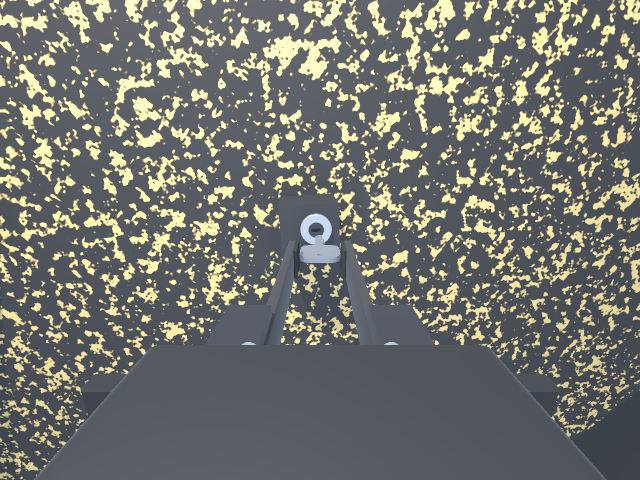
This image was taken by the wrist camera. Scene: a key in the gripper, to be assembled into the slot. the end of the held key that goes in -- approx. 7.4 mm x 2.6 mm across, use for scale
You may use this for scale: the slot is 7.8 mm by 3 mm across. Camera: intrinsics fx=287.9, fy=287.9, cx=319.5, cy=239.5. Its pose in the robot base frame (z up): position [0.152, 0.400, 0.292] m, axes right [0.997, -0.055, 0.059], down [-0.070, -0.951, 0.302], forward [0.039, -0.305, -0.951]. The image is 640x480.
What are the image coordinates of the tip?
(320, 236)

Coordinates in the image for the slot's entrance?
(316, 230)

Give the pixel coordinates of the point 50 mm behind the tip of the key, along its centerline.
(320, 257)

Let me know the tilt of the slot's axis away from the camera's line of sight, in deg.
16°

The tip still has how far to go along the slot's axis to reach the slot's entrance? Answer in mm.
Unclear from this far: about 0 to 21 mm. A closer look would help.

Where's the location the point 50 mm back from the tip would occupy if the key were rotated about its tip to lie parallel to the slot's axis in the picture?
(324, 259)

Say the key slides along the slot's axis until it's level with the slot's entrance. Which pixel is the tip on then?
(319, 232)

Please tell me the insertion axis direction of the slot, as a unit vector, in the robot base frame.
[0.00, 0.00, -1.00]

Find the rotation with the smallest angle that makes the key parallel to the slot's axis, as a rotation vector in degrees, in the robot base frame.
[1, 3, 0]

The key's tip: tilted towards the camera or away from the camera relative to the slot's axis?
away

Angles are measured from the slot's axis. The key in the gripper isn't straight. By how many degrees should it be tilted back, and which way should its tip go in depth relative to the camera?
2°, tip toward the camera

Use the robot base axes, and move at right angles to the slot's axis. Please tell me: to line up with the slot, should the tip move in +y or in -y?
+y

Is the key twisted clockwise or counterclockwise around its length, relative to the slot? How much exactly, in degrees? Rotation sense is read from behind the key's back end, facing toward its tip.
Unclear from this view: probably between 18° clockwise and 10° counterclockwise. A closer look or another angle would help.

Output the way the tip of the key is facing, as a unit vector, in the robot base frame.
[0.06, -0.03, -1.00]

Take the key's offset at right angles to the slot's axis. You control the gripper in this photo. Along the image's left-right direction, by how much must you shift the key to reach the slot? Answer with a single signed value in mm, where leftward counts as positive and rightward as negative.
+2.1 mm

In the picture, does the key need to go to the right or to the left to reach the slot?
It needs to go to the left.
